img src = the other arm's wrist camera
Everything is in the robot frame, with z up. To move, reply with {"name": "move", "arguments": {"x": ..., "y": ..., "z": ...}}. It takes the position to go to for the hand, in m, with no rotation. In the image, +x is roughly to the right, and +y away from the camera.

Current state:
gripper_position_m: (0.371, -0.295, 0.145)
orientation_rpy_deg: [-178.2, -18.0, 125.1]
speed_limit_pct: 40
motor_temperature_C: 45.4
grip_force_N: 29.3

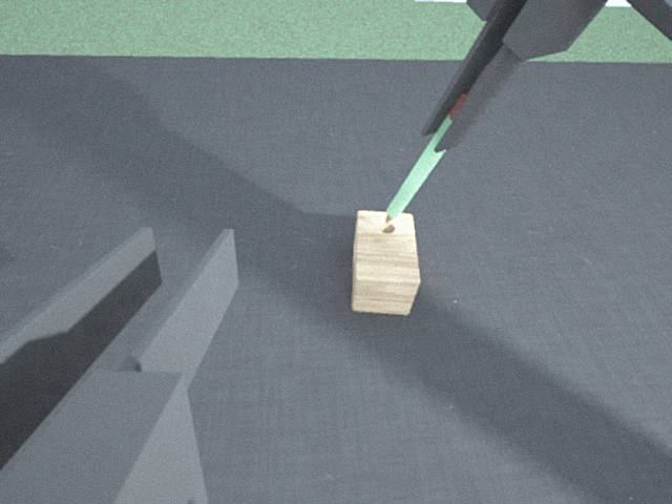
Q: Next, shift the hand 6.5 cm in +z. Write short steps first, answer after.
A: Now at (0.371, -0.295, 0.145)
Move by (0.000, 0.000, 0.065)
x: 0.371 + 0.000 = 0.371
y: -0.295 + 0.000 = -0.295
z: 0.145 + 0.065 = 0.210
Final answer: {"name": "move", "arguments": {"x": 0.371, "y": -0.295, "z": 0.210}}
